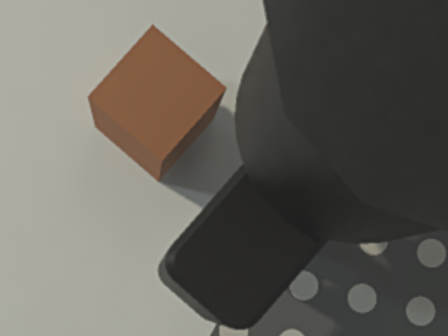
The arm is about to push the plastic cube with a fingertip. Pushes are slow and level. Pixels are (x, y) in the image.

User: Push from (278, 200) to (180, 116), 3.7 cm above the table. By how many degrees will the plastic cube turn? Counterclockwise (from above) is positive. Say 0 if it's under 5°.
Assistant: 0
